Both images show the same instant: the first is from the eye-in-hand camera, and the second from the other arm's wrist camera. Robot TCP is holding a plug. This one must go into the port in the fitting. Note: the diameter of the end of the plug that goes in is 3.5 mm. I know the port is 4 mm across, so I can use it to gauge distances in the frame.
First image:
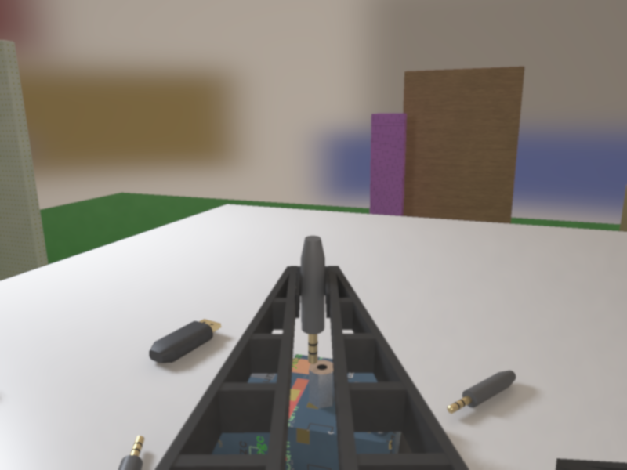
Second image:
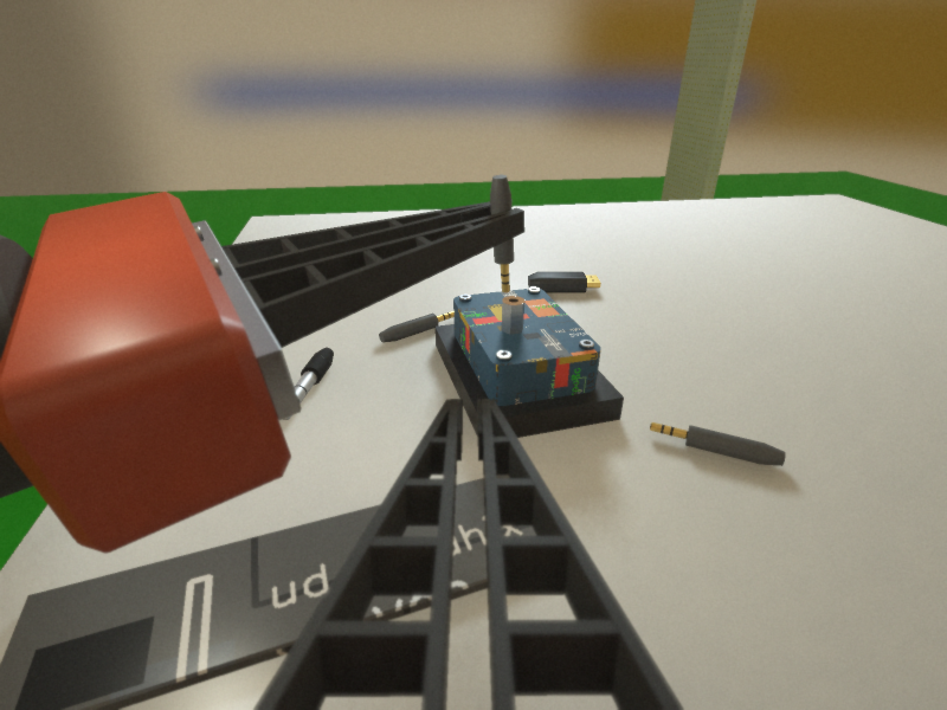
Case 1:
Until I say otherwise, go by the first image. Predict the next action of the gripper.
Tilt the plug's top 6° away from the camera, pivoting on its tip. Shift the plug 3 mm right and 2 mm away from the camera. Then slide it straight in.
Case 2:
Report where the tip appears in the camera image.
[312, 362]
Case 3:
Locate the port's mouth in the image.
[322, 367]
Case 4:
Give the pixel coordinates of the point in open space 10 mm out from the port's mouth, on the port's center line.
[321, 341]
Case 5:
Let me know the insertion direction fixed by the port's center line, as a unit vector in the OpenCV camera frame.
[0.01, 0.97, 0.23]
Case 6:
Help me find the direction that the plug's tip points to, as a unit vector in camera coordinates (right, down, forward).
[0.00, 0.94, 0.33]
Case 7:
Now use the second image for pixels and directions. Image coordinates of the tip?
[506, 291]
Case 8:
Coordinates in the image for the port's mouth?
[513, 300]
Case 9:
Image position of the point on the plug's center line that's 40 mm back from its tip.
[500, 196]
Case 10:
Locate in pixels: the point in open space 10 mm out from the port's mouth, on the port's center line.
[514, 277]
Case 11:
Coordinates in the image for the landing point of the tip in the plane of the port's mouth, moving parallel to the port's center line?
[505, 298]
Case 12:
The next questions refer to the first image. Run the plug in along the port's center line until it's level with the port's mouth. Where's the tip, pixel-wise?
[313, 370]
